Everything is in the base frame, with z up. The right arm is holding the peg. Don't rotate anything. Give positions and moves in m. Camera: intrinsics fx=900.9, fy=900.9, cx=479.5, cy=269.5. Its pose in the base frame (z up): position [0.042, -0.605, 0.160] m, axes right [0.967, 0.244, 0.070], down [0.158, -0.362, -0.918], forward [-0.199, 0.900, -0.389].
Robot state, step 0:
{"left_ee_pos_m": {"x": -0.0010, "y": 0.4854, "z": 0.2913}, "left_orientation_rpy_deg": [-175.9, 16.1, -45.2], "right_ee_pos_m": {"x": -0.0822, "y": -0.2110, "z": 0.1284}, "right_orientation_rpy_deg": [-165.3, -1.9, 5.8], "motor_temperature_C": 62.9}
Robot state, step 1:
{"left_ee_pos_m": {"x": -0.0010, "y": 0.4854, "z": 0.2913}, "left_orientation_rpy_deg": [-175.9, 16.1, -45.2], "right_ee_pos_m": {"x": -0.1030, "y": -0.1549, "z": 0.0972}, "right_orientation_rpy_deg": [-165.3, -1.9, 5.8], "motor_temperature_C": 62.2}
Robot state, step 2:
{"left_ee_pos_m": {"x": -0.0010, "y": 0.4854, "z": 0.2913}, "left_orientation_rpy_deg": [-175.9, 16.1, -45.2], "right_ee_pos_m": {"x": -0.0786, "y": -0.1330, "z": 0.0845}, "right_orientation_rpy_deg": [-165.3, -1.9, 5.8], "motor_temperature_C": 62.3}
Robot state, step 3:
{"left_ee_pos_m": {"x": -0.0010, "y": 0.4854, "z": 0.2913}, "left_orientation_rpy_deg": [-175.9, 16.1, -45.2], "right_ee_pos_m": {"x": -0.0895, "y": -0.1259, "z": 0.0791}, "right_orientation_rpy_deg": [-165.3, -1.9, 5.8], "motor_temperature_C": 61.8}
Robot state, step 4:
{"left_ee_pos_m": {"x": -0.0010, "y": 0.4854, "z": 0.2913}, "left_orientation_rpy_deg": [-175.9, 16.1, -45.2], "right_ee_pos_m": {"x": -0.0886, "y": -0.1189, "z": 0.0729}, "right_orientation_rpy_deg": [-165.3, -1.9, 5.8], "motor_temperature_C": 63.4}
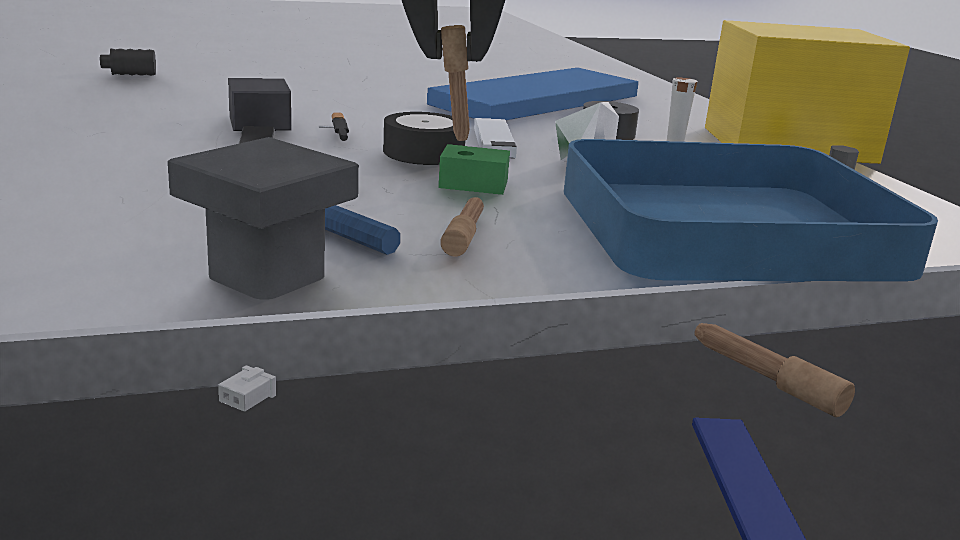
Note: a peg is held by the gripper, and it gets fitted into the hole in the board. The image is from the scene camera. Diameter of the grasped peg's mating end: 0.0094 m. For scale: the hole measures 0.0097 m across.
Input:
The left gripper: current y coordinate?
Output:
0.4854 m

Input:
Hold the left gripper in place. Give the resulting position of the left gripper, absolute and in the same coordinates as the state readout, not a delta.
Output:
{"x": -0.0010, "y": 0.4854, "z": 0.2913}

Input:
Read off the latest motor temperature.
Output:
63.4 C
